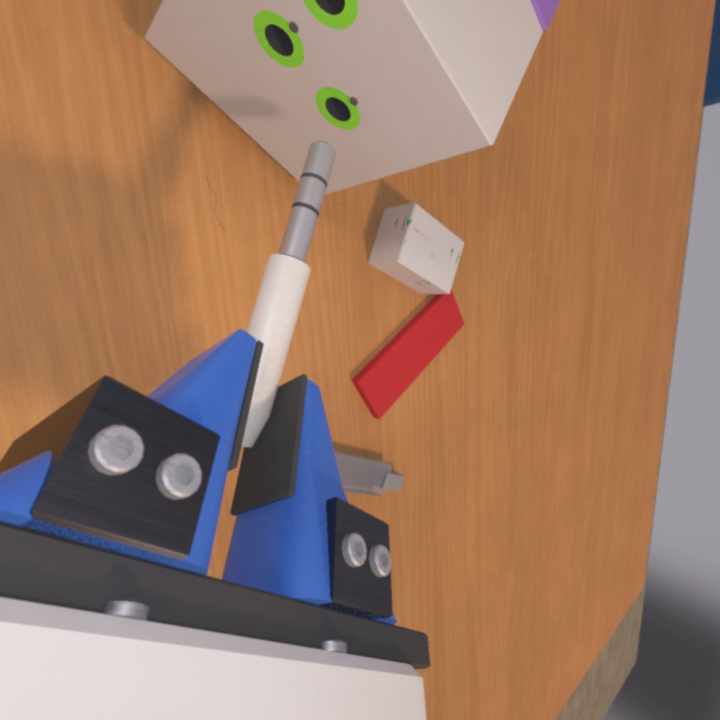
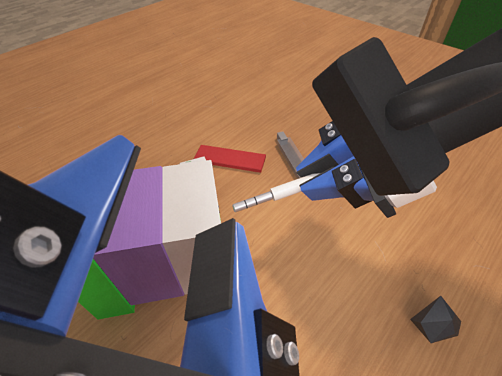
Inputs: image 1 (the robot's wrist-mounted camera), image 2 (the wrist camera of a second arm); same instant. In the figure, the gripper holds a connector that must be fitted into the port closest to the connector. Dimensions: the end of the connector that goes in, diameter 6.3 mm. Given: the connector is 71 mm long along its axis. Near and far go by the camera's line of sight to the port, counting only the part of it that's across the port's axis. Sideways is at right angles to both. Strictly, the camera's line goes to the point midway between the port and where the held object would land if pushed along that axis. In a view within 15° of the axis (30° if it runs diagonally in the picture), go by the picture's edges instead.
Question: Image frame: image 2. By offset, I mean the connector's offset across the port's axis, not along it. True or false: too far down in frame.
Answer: False

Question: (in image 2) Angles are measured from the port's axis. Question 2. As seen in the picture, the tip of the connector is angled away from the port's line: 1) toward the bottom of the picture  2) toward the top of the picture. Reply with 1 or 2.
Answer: 1

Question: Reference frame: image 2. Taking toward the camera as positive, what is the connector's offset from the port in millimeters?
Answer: -0.7 mm

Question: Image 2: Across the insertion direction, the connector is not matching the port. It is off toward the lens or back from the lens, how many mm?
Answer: Back from the lens, 0.7 mm.
